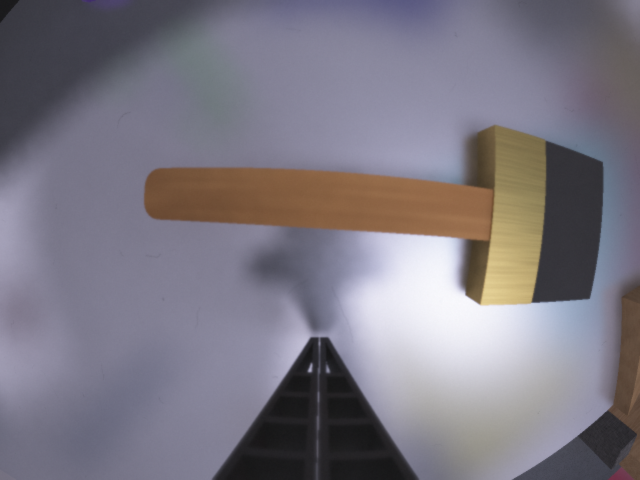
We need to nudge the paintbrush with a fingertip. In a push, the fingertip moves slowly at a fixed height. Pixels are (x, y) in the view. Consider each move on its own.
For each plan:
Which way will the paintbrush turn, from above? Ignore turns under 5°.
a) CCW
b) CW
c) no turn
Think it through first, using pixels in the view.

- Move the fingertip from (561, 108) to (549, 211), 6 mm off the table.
Center of mass: (485, 214)
Looking along the push, its line passes 33 mm left of the center of mass.
Pushing on the left turns it clockwise.
Answer: b

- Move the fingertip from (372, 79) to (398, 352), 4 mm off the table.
Center of mass: (485, 214)
Looking along the push, its line passes 37 mm right of the center of mass.
Pushing on the right turns it counterclockwise.
Answer: a
